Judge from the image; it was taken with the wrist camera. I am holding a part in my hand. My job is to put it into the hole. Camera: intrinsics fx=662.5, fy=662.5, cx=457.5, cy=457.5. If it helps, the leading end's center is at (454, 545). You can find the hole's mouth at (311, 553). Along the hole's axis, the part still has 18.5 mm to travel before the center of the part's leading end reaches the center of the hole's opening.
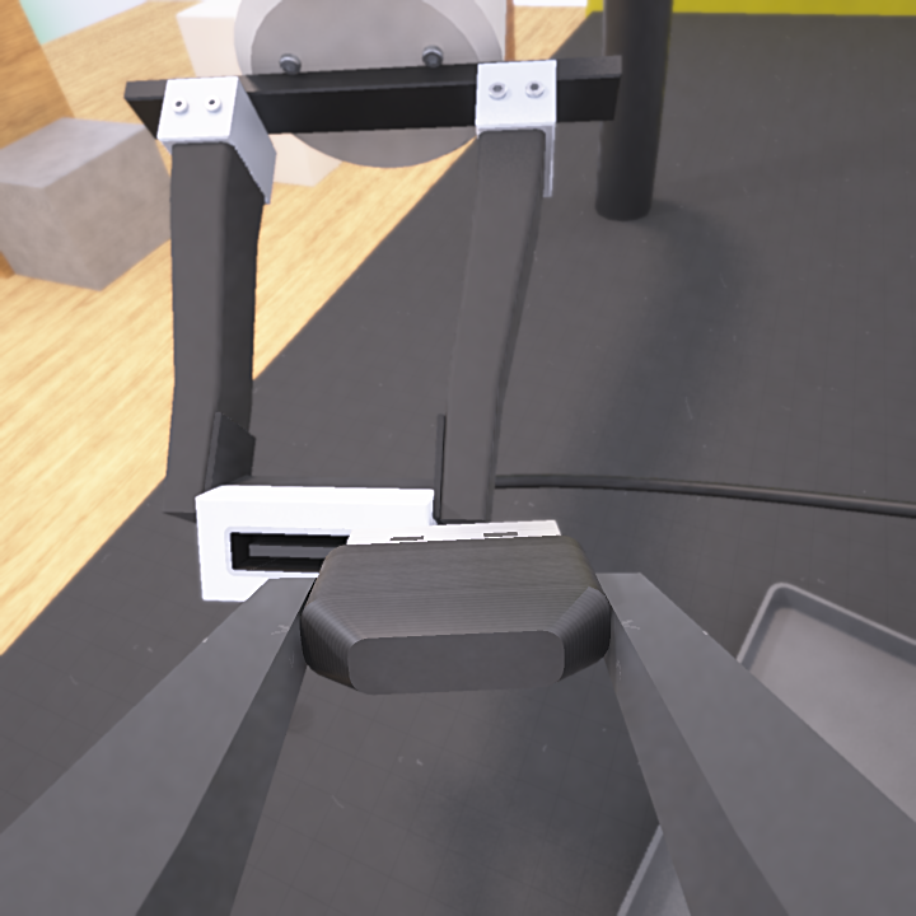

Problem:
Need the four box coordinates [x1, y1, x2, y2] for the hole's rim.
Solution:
[229, 531, 394, 575]
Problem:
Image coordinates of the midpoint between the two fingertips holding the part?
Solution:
(455, 594)
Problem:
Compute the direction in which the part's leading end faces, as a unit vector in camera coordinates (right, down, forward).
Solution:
[-0.01, -0.29, 0.96]
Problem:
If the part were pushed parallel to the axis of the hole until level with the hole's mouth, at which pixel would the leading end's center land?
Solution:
(466, 515)
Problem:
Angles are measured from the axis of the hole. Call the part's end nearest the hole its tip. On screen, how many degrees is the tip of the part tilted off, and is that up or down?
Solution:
7.0°, up
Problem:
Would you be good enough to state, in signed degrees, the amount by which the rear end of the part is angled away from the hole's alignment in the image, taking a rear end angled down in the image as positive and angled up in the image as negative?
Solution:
+7.0°
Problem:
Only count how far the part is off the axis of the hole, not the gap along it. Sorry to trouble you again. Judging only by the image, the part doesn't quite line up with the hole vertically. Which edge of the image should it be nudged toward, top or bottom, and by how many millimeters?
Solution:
Bottom, 8 mm
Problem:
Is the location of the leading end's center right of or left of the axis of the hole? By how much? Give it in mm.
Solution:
29 mm right
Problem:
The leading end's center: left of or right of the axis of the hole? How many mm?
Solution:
29 mm right
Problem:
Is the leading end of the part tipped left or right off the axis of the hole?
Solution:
left
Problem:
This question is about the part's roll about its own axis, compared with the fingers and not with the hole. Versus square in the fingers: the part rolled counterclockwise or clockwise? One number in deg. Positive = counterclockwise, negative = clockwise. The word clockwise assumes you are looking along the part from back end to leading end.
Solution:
1.9
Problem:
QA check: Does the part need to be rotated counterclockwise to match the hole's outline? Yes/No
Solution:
No
